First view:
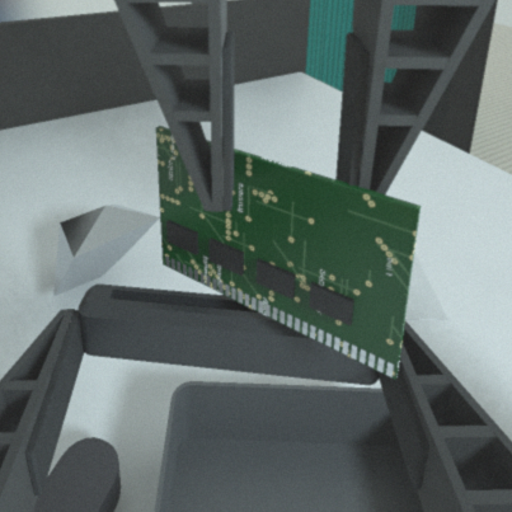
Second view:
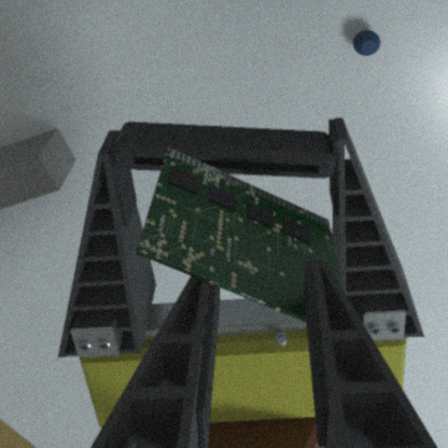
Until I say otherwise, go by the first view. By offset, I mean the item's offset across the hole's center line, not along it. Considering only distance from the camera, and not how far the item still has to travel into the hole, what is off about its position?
It is too close to the camera
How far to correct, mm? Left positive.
9 mm
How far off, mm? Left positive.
-9 mm
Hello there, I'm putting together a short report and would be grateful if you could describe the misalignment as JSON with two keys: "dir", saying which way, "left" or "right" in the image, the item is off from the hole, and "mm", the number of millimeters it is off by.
{"dir": "right", "mm": 9}
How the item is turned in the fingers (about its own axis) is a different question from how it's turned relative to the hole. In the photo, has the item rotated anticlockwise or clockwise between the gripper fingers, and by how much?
It has rotated 29.7° clockwise between the fingers.
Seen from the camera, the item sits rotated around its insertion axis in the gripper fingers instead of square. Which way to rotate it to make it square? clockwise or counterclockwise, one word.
counterclockwise
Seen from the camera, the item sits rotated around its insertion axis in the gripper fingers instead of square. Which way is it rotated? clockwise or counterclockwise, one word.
clockwise
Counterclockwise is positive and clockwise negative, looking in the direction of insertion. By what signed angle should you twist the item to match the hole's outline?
+25.6°
